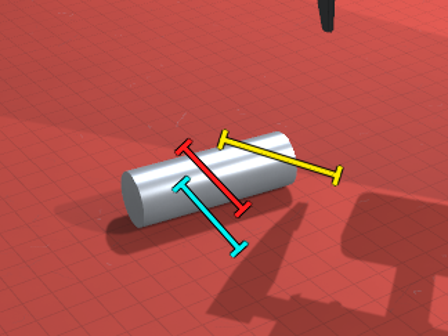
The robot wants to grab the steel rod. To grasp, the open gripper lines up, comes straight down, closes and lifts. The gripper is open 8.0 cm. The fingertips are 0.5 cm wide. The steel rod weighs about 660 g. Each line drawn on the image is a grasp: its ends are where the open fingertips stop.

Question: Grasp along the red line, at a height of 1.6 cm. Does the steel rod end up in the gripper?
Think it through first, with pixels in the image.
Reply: Open fingertips: (183, 146) and (242, 209)
Way in: clear.
The fingers overlap it by 1.7 cm from their tips.
Width at the pads: 3.2 cm
Once gripped, the pads press on it about 5° from head-on.
Weight: about 660 g
Center of mass: (209, 178), 0.2 cm horizontally from the middle of where it's gripped
The pads can hold that.
Answer: Yes
